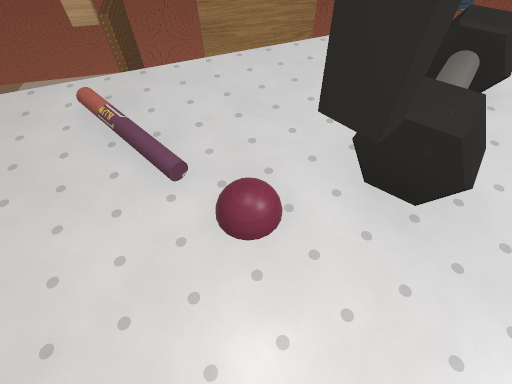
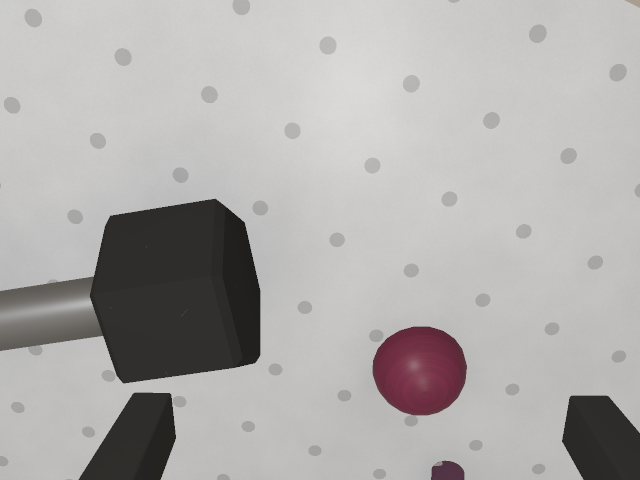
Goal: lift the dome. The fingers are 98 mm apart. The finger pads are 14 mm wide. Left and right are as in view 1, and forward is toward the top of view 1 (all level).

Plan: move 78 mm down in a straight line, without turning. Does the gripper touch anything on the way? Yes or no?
Yes
